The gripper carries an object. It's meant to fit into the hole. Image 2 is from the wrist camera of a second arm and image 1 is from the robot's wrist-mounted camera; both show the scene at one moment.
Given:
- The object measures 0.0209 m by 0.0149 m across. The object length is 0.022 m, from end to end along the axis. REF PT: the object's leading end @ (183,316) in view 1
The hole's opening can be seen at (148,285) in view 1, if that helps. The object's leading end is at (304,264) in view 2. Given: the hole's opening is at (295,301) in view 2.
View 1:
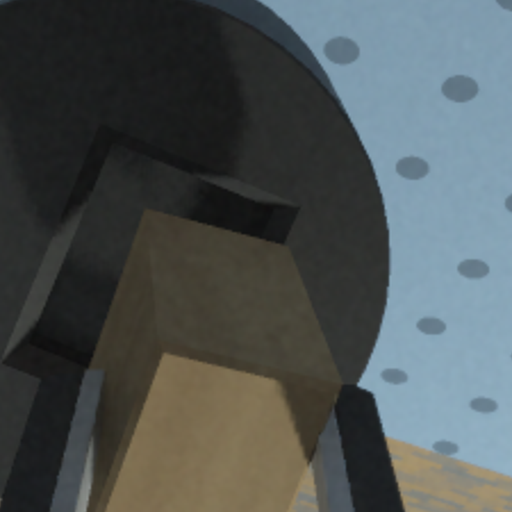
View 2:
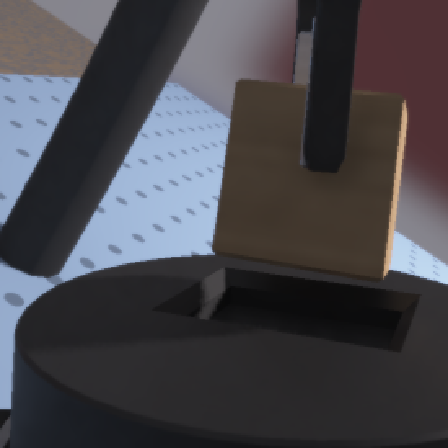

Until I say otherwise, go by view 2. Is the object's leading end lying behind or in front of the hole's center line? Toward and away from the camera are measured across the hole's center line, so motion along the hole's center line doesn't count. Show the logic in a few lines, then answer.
View 2: leading end at (304,264), hole at (295,301)
View 1: leading end at (183,316), hole at (148,285)
Let g be the gap along the axis, d the offset away from view 2's camera, and s the offset to the right in view 2
s ≈ 0.9 mm
In view 2 it looks 4.8 mm out along the axis: 0.96 g + 0.29 d = 4.8
In view 1 it looks 3.9 mm across the axis (right is positive): 1.0 d + 0.02 s = 3.9
Solving: g = 3.8 mm, d = 3.9 mm
Answer: behind
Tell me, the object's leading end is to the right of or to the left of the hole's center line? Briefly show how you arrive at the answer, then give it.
Leading end at (304,264), hole at (295,301)
Gap along the axis ≈ 3.8 mm
Pushed straight in, it lands at (303,293)
Its miss has a component of 7.1 px to the right
Scale that way ≈ 7.91 px/mm
Offset = 7.1 / 7.91 = 0.9 mm
Answer: right
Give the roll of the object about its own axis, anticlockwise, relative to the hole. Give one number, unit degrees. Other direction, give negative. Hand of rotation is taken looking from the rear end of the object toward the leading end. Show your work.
Across its leading end, its midline runs from (232,252) to (381,277)
Matched to the hole, that would run from (234,251) to (381,277)
So it's rolled about 4° anticlockwise
Answer: 4
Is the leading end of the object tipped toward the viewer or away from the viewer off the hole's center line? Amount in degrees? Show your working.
If it were straight, the object would be seen about 76° from end-on
It's seen about 84° from end-on
Its rear end leans 84 - 76 = 8° away from the viewer, so its leading end points toward the viewer
Answer: toward, 8 degrees
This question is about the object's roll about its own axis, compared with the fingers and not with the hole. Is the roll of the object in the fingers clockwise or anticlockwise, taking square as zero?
clockwise
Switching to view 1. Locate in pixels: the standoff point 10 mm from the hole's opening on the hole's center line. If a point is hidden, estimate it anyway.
(140,334)
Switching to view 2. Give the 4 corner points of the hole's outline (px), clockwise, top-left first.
(174,307), (231,271), (404,296), (383,342)
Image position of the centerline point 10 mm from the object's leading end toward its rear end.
(314,187)
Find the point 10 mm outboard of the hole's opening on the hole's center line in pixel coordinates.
(300,221)
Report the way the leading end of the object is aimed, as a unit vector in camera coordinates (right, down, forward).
[-0.14, 0.98, -0.11]
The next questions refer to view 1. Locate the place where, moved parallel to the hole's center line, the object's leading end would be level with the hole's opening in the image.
(184,299)
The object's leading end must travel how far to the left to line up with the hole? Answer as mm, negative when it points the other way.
3.9
